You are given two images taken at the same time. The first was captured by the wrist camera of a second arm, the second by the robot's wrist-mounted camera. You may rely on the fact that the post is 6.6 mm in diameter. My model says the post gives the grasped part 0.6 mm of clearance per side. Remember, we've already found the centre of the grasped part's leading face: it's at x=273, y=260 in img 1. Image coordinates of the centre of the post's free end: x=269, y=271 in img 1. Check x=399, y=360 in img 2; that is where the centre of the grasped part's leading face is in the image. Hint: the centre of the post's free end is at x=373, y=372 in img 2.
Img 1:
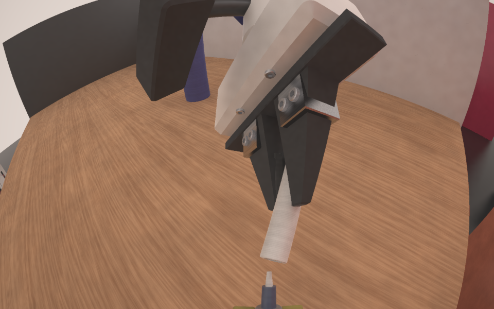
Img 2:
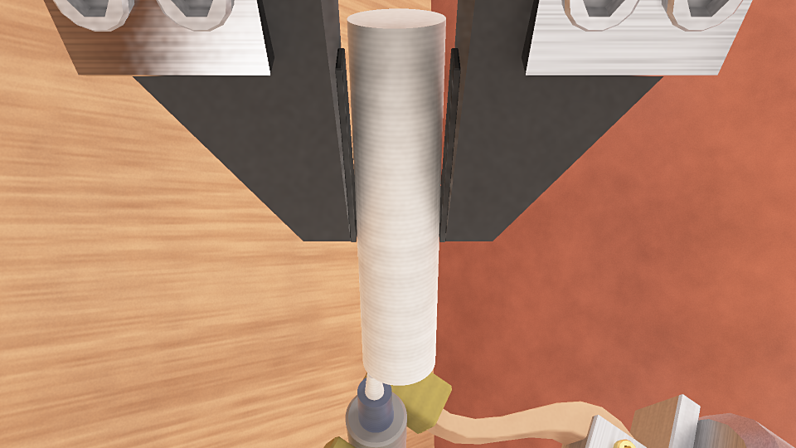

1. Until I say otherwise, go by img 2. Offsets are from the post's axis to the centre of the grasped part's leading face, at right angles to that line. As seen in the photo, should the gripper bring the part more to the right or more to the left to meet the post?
It should bring it more to the left.
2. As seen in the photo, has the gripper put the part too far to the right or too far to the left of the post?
It has put it too far to the right.
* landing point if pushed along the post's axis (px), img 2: x=399, y=376
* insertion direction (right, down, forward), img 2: [0.00, 0.66, 0.75]
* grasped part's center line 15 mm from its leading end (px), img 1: x=282, y=226
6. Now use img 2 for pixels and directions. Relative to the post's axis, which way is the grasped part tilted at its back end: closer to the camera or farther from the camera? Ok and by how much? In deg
19° farther
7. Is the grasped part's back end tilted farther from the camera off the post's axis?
yes
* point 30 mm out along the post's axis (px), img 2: x=366, y=260
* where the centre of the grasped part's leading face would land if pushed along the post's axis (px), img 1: x=272, y=273
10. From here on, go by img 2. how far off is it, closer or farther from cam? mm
closer, 1 mm
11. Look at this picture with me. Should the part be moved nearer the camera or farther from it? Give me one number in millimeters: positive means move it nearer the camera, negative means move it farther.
-1 mm
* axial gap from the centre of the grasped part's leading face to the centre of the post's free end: 5 mm
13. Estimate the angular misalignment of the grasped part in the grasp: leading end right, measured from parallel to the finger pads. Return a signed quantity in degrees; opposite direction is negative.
0
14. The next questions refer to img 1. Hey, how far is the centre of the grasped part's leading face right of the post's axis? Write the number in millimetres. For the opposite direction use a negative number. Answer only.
+2
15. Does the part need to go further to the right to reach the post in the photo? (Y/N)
N
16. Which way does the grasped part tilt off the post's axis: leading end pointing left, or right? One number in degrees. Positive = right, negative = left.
-16
